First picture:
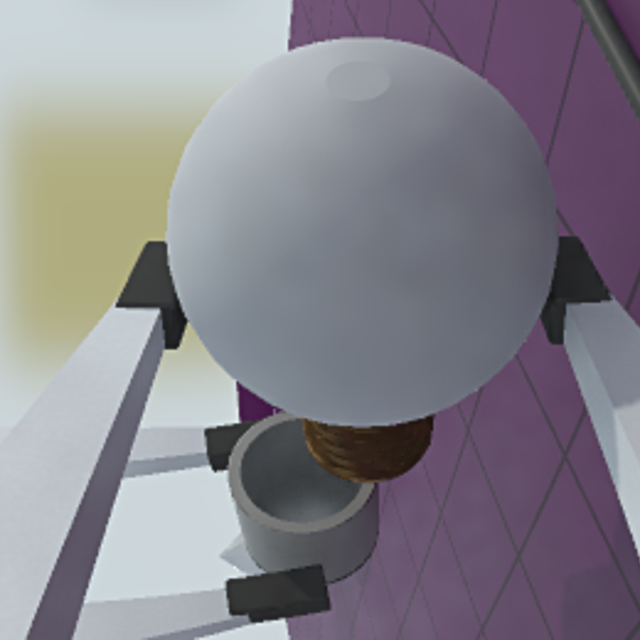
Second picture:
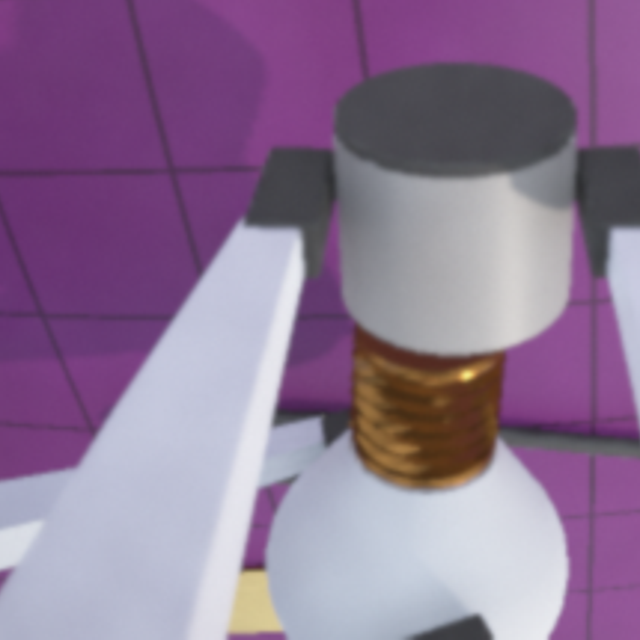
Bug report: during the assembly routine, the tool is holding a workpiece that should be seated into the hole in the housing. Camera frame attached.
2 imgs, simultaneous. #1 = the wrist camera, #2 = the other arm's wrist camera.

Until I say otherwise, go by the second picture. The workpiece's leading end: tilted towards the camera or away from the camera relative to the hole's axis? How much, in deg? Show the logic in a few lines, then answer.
Leading end at (430, 328)
50 mm back along its center line: (418, 534)
If it were straight, that would be at (434, 531)
The difference has a component of 2.8 px towards the camera
At about 3.74 px/mm, that's 2.8 / 3.74 = 0.7 mm
Its back end leans asin(0.7 / 50) = 1° that way, so its leading end points away from the camera
So: 1° away
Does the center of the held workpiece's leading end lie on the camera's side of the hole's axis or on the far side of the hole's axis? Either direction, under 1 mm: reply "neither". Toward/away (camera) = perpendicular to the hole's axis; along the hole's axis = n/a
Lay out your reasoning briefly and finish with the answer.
The second picture: leading end at (430, 328), hole at (455, 287)
The first picture: leading end at (368, 429), hole at (302, 468)
Let g be the gap along the axis, d the offset away from the second picture's camera, and s the offset to the right in the second picture
s ≈ -4.0 mm
In the second picture it looks 6.8 mm out along the axis: 0.82 g - 0.57 d - 0.01 s = 6.8
In the first picture it looks 13.9 mm across the axis (right is positive): 1.0 d - 0.04 s = 13.9
Solving: g = 17.8 mm, d = 13.7 mm
So: Far side
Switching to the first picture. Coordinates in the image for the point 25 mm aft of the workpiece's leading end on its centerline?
(366, 361)
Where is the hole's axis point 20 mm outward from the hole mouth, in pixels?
(295, 418)
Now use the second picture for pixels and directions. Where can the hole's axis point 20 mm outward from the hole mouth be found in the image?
(456, 391)
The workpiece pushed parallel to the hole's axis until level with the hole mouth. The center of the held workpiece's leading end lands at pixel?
(428, 238)
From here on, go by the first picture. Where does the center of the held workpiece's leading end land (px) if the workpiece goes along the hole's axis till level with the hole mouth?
(369, 473)
